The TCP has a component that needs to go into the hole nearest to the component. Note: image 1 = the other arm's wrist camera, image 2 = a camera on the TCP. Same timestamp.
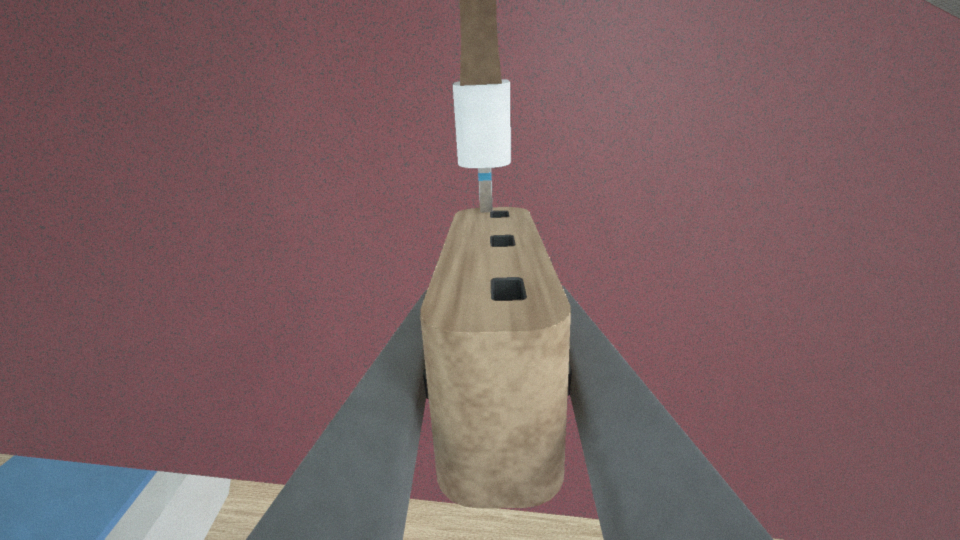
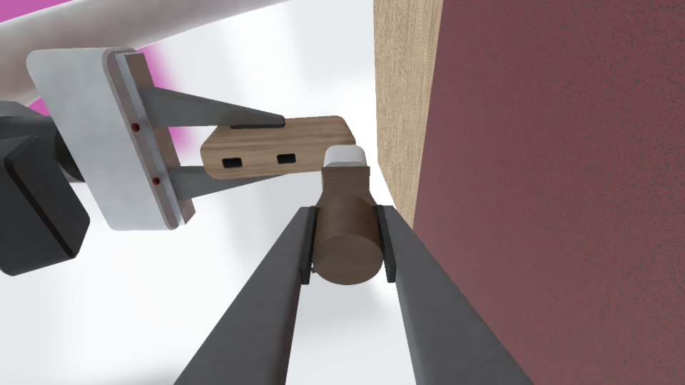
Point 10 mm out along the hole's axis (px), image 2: (340, 161)
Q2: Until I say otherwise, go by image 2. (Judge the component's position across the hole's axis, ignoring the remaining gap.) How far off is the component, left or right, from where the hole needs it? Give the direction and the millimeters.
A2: 5 mm right
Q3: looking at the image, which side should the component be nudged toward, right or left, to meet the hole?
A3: left
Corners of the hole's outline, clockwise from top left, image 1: (491, 211), (507, 210), (508, 217), (491, 217)
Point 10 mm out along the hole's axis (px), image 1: (498, 182)
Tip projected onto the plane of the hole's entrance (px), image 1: (486, 211)
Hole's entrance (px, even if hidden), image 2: (338, 154)
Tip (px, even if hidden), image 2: (345, 148)
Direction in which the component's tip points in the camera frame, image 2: [0.00, -0.48, 0.88]
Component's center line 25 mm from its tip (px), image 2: (345, 165)
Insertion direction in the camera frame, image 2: [-0.15, -0.48, 0.87]
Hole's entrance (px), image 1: (499, 214)
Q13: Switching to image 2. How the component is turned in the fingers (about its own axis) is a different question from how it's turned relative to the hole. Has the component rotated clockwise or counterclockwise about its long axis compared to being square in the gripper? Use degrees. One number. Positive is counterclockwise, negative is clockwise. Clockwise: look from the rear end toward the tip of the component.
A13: 0
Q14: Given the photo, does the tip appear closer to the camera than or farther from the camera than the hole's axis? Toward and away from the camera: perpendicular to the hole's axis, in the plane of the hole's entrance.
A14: Closer
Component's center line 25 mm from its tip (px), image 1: (483, 129)
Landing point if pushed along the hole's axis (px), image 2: (344, 147)
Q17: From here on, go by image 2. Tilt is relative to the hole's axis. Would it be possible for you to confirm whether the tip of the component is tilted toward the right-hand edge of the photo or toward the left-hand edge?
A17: It is tilted toward the right-hand edge.
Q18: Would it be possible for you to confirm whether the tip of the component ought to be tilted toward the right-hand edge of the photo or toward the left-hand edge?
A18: It ought to be tilted toward the left-hand edge.
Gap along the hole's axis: 1 mm
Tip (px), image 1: (486, 207)
